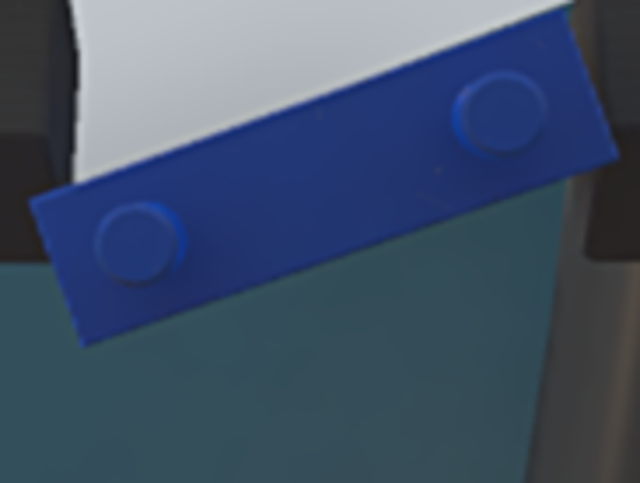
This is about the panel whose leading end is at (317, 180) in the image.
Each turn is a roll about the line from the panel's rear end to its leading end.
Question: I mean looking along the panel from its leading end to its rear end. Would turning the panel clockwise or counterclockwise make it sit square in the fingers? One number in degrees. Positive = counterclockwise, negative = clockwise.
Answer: -19
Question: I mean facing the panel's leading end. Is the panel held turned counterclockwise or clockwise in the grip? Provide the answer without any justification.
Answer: counterclockwise
